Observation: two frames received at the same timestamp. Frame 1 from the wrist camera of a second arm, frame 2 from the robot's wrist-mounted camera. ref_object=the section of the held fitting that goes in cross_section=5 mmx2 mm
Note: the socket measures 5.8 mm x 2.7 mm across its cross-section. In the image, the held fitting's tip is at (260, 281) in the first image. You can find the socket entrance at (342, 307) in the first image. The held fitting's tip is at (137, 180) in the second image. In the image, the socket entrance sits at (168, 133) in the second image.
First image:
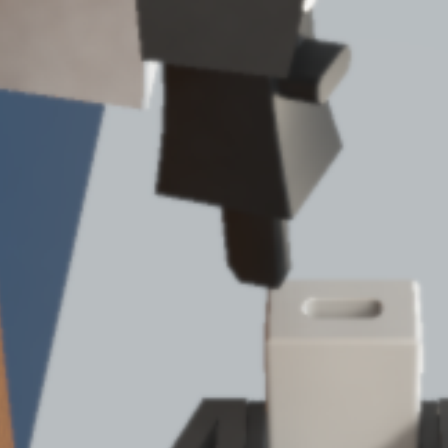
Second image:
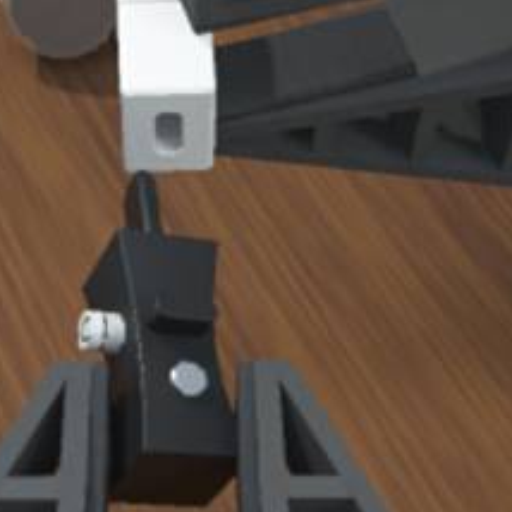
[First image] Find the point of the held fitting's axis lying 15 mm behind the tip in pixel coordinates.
(244, 108)

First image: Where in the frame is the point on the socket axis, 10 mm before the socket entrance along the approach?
(342, 190)

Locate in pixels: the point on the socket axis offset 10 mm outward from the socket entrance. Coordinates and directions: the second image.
(173, 218)

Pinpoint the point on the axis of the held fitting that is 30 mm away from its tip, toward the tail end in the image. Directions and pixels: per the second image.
(173, 456)

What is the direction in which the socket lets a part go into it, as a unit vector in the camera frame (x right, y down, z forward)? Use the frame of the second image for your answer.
[-0.05, -0.87, 0.49]

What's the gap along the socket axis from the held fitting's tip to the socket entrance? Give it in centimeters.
0.04 cm

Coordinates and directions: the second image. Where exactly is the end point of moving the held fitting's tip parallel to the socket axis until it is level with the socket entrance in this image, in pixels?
(137, 177)

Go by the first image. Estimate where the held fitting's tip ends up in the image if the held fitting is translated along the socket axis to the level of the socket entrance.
(260, 285)

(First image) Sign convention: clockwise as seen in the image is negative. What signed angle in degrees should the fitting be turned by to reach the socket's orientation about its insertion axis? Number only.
21

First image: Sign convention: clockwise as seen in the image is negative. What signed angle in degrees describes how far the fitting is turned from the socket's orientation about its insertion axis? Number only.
-21

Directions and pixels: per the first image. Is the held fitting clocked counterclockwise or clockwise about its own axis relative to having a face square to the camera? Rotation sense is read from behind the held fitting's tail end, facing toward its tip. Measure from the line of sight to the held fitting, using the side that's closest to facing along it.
Clockwise

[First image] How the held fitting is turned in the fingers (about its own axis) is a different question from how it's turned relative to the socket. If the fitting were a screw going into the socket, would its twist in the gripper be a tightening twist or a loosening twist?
It would be a tightening twist of 22 degrees.

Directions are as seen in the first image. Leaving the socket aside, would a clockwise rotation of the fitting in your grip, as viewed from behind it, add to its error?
Yes

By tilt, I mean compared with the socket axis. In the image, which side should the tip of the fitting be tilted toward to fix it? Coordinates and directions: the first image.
Left

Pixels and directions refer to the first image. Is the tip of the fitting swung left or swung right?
It's swung right.

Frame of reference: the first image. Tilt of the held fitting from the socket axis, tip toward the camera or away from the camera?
Away

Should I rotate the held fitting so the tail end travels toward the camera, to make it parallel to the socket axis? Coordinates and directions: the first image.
No

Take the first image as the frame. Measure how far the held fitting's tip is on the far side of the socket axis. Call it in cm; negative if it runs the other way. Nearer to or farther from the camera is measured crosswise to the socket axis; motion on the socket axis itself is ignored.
0.33

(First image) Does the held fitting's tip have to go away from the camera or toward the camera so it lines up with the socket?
Toward

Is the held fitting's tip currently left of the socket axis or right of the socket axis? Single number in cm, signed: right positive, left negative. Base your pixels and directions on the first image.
-0.62

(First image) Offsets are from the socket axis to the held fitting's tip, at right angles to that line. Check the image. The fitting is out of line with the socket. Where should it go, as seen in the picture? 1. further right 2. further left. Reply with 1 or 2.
1
